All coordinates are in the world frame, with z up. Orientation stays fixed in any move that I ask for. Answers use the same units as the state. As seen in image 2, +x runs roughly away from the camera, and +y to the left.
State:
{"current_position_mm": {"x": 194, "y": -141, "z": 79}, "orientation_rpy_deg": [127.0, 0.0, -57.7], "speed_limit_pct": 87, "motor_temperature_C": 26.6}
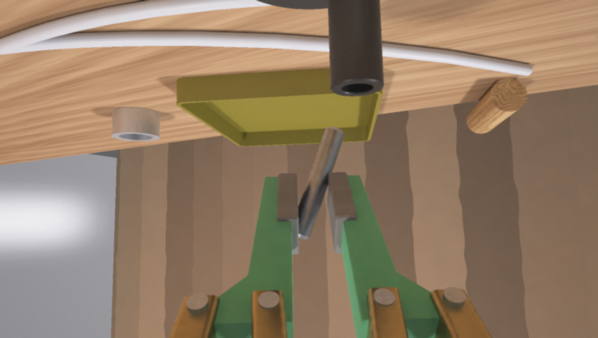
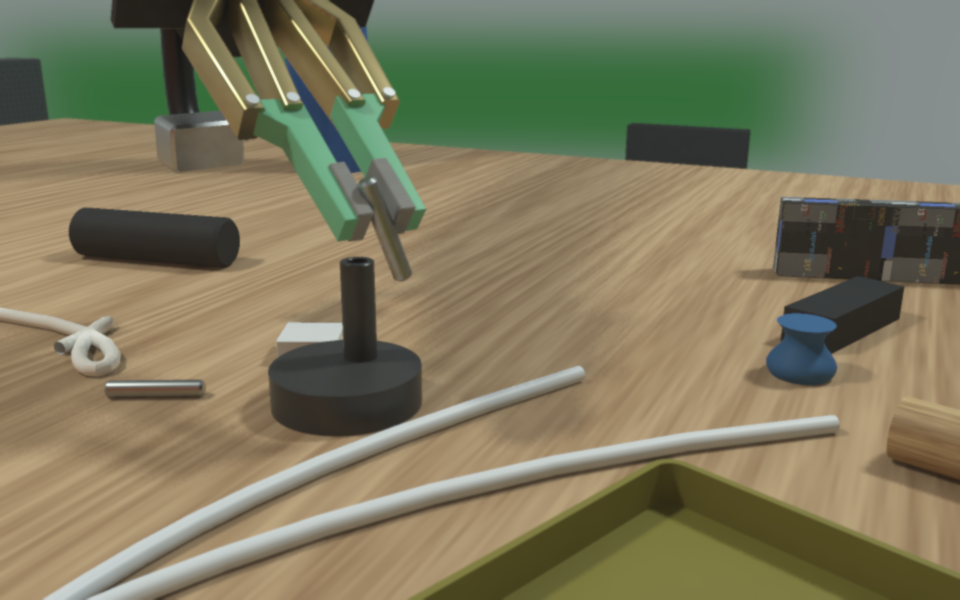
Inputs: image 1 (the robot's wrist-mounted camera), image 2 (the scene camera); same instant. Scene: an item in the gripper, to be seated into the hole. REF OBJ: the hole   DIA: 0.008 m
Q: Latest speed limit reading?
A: 87%
